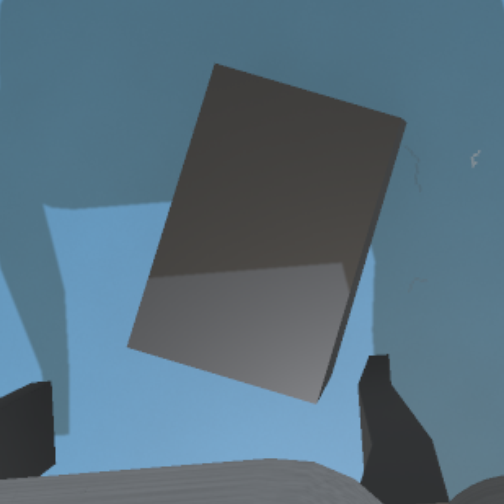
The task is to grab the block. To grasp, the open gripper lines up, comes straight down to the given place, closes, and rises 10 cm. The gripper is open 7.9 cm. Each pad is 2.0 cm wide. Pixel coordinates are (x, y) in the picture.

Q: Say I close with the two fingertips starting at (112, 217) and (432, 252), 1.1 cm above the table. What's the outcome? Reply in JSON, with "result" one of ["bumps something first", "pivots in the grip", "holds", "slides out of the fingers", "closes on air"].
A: {"result": "holds"}
